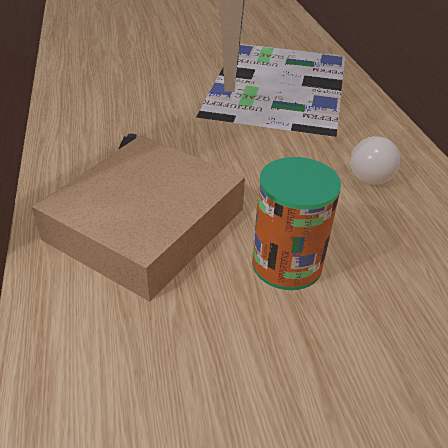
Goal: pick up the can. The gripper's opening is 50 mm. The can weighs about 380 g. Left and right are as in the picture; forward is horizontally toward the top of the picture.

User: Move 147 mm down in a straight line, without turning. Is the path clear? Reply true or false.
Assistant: false
